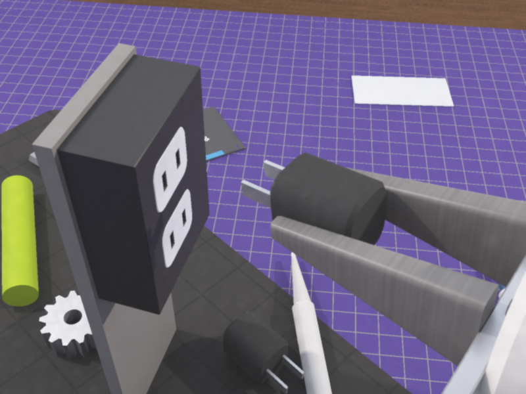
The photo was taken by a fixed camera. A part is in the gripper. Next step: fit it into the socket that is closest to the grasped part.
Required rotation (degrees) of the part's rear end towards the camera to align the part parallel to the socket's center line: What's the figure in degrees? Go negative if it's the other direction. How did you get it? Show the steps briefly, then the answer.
If it were straight, the part would be seen about 78° from end-on
It's seen about 58° from end-on
Its rear end leans 78 - 58 = 20° towards the camera, so its tip points away from the camera
Answer: -20
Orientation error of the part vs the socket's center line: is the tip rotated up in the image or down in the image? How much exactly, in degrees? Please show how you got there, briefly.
Tip at [253, 177]
30 mm back along its center line: [324, 208]
If it were straight, that would be at [337, 195]
The difference has a component of 14.7 px down in the image
At about 2.97 px/mm, that's 14.7 / 2.97 = 4.9 mm
Its rear end leans asin(4.9 / 30) = 9° that way, so its tip points up in the image
Answer: Up, 9 degrees
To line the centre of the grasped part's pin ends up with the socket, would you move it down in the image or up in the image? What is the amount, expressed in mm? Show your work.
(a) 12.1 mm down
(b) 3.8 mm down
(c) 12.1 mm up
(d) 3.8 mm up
Tip at [253, 177], socket at [171, 169]
Gap along the axis ≈ 31.7 mm
Pushed straight in, it lands at [170, 159]
Its miss has a component of 10.3 px up in the image
Scale that way ≈ 2.73 px/mm
Offset = 10.3 / 2.73 = 3.8 mm
Answer: b
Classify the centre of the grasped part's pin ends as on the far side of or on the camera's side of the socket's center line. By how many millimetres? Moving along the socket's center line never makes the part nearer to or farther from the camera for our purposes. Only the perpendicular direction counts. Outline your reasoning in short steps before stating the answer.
Tip at [253, 177], socket at [171, 169]
Gap along the axis ≈ 31.7 mm
Pushed straight in, it lands at [170, 159]
Its miss has a component of 3.4 px towards the camera
Scale that way ≈ 0.93 px/mm
Offset = 3.4 / 0.93 = 3.7 mm
Answer: Camera's side, 3.7 mm
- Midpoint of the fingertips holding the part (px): [301, 199]
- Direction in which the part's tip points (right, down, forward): [-0.79, -0.35, 0.50]
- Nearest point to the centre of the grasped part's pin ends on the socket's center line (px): [253, 188]
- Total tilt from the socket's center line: 22 degrees
